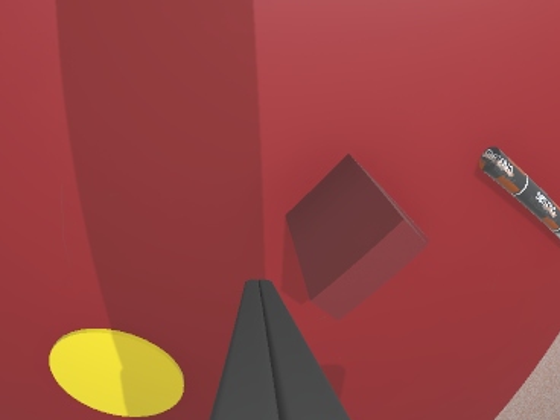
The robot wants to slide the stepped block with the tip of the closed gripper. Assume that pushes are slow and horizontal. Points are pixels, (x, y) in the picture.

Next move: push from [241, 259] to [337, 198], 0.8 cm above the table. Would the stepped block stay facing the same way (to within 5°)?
No.
